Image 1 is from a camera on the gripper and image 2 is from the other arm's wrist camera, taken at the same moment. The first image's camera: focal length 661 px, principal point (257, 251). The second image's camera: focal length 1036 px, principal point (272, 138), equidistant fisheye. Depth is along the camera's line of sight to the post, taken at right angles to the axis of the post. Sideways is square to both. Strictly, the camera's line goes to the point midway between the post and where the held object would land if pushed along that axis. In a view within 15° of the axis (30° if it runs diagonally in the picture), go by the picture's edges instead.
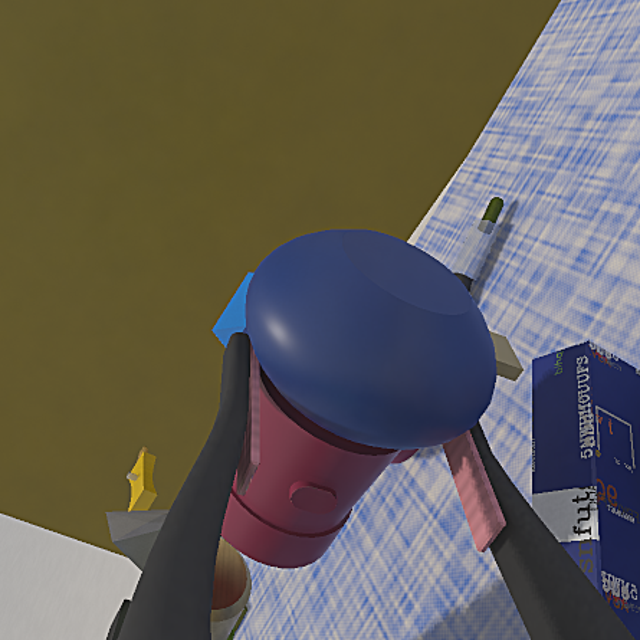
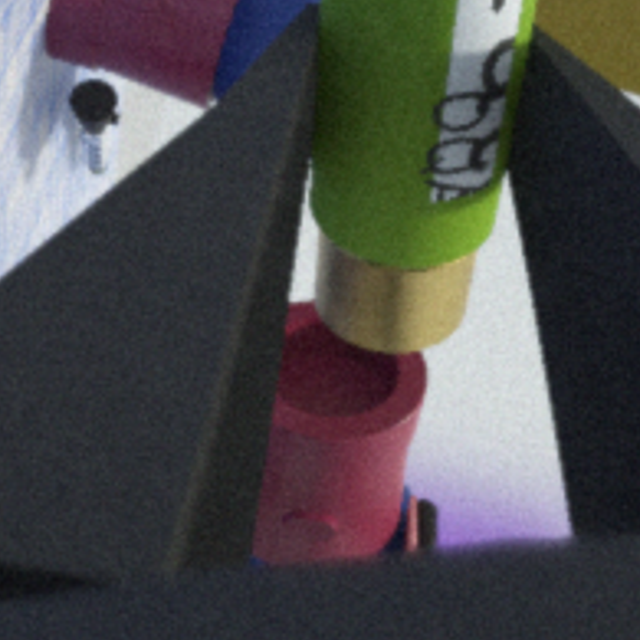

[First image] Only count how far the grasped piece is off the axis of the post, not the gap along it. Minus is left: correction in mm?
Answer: -5 mm
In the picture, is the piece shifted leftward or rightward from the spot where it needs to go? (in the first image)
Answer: It's shifted rightward.
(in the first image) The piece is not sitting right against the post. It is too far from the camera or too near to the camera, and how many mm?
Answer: Too far from the camera, by 8 mm.
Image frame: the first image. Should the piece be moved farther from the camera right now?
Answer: No
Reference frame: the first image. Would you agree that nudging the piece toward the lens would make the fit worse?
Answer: No
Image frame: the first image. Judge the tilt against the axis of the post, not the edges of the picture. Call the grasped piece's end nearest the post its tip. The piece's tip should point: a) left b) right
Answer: b
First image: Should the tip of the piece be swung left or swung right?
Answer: It should be swung right.
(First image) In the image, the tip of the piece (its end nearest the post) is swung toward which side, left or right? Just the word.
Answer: left
